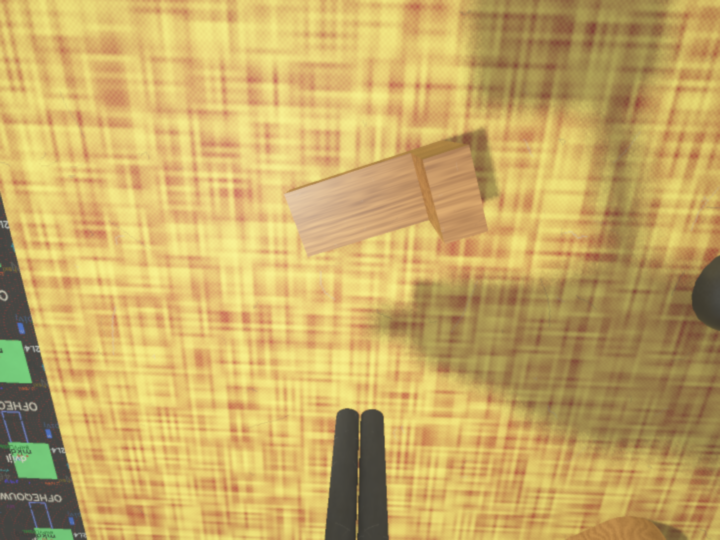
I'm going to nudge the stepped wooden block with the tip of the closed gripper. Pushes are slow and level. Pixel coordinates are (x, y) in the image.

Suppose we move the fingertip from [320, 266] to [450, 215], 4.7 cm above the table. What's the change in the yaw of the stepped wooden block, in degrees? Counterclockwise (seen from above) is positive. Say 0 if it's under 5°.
10
